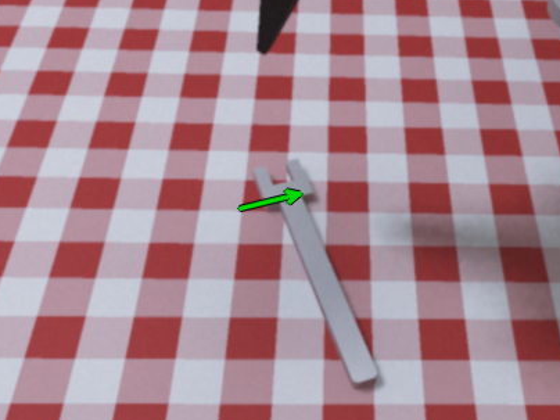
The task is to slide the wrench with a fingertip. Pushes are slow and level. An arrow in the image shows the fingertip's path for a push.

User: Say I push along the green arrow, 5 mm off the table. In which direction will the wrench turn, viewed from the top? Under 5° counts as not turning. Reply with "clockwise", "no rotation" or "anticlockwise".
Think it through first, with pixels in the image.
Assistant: The push goes from (240, 208) to (298, 194).
In the image, it goes mostly right.
The center of mass is at (312, 254).
The push's line passes above the center of mass.
Pushing right, above the center of mass, turns it clockwise.
Answer: clockwise
